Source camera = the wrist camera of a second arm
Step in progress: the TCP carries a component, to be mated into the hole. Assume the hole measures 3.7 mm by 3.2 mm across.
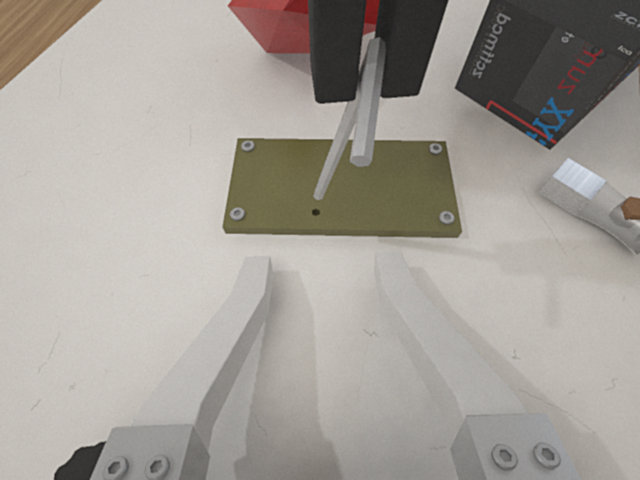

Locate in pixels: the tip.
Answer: [318, 195]
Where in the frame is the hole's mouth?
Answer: [315, 212]
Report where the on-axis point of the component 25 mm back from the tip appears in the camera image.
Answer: [334, 155]
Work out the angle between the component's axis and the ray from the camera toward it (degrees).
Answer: 25.5
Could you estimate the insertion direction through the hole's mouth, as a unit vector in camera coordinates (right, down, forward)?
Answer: [0.01, 0.45, 0.89]
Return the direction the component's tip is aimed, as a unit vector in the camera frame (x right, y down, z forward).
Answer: [-0.17, 0.28, 0.94]
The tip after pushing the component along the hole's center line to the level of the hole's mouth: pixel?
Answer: [318, 232]
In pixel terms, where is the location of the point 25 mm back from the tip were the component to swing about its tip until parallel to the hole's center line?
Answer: [317, 139]
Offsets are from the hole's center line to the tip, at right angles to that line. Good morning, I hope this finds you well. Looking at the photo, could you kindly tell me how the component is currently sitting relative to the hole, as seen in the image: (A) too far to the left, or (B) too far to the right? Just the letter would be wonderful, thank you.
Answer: B
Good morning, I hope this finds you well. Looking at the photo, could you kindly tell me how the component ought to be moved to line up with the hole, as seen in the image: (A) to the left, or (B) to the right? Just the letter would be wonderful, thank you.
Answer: A
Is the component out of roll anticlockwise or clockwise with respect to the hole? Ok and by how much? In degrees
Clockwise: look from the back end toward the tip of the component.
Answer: Hard to tell from this view: somewhere between 22.0° clockwise and 11.0° anticlockwise. I'd look again from closer, or from another side.
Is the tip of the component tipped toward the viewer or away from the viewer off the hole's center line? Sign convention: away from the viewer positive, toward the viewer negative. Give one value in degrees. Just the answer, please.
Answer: 10.5
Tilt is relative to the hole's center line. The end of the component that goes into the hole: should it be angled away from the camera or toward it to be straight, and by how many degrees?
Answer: Toward the camera, 10.5°
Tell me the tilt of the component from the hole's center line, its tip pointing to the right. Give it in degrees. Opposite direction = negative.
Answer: -9.7
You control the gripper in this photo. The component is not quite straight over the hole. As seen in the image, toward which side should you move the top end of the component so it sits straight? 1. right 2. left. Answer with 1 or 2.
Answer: 2
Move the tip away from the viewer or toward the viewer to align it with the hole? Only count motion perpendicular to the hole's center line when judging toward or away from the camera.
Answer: Away
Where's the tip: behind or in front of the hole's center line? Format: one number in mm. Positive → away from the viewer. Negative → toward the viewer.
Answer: -9.2
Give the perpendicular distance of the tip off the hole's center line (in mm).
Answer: 9.2
